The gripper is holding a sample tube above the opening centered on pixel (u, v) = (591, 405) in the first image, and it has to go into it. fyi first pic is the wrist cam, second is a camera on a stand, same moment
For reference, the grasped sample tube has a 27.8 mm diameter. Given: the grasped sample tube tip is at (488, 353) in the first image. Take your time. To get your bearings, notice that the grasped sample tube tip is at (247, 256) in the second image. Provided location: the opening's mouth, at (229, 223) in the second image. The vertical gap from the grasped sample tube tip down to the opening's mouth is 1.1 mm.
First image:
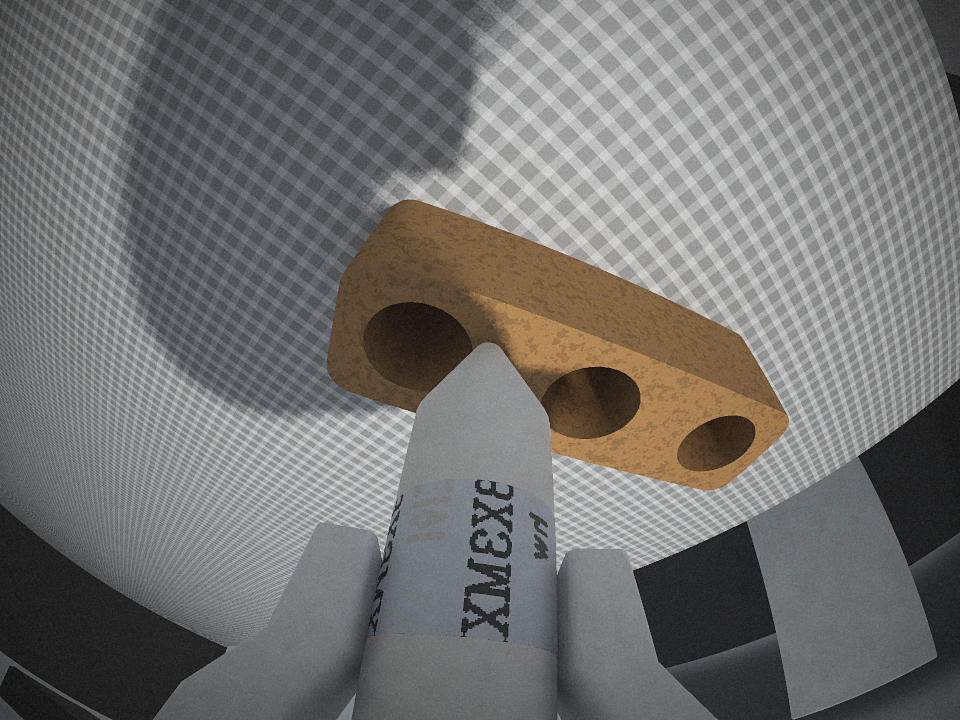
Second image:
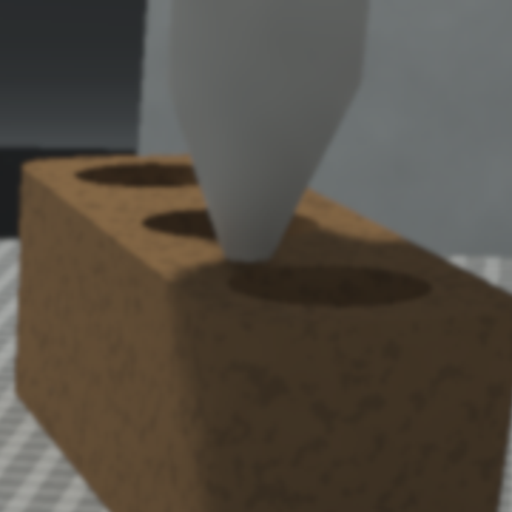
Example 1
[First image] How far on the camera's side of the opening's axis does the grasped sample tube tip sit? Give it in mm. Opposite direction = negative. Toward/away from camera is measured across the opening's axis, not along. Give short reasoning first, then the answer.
The first image: tip at (488, 353), opening at (591, 405)
The second image: tip at (247, 256), opening at (229, 223)
Let g be the gap along the axis, d the offset away from the first image's camera, and s the offset to the right in the first image
s ≈ -26.1 mm
In the first image it looks -16.9 mm out along the axis: 0.72 g + 0.69 d + 0.1 s = -16.9
In the second image it looks -4.8 mm out along the axis: 0.98 g + 0.12 d + 0.12 s = -4.8
Solving: g = 1.0 mm, d = -21.7 mm
So: 21.7
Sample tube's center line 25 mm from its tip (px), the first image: (481, 429)
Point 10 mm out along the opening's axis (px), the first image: (595, 432)
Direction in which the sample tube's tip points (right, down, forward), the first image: [0.07, -0.63, 0.77]
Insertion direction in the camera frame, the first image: [0.07, -0.63, 0.77]
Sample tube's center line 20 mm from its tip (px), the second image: (259, 119)
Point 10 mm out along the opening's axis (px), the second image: (234, 160)
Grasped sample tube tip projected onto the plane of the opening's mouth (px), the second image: (246, 264)
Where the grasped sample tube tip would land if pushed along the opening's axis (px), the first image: (488, 350)
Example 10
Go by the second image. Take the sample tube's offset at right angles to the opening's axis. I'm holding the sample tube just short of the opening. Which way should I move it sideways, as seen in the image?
Left.
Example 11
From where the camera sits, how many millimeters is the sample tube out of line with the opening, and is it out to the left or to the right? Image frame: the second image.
3.2 mm, to the right
